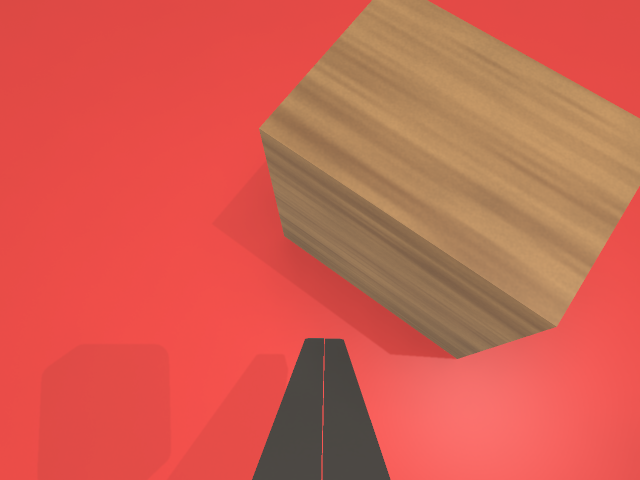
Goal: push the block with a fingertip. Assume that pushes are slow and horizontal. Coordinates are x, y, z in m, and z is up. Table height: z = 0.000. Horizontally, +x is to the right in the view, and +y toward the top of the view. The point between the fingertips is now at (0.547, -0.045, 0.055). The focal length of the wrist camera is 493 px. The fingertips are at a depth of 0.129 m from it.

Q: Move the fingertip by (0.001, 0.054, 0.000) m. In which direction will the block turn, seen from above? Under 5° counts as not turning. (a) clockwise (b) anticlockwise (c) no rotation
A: a

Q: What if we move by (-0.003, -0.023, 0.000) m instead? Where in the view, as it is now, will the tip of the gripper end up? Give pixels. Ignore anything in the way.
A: (313, 442)

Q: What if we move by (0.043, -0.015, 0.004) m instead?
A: (502, 407)
